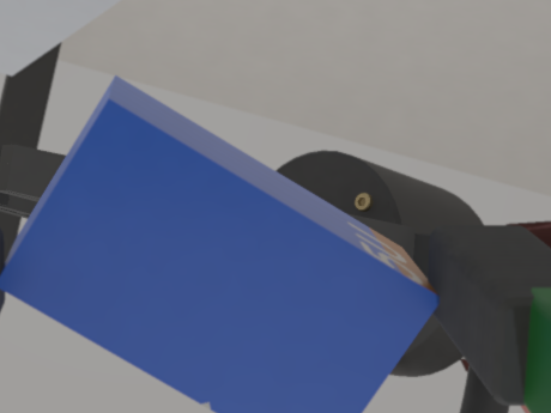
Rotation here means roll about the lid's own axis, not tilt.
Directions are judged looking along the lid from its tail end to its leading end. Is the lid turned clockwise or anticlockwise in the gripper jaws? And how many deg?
31 degrees clockwise

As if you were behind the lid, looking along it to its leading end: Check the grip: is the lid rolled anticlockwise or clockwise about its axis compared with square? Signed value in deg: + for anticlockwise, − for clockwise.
-31

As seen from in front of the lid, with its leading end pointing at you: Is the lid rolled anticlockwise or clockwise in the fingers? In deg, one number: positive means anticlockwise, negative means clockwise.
31
